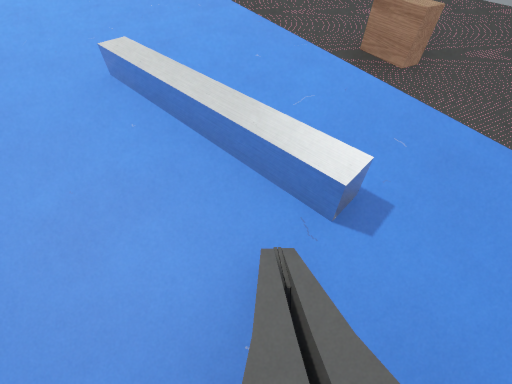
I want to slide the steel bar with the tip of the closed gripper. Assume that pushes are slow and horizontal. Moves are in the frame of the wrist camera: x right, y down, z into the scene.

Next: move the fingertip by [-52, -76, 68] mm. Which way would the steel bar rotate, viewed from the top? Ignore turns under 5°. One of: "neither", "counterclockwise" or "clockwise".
neither

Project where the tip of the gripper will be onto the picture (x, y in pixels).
[190, 117]
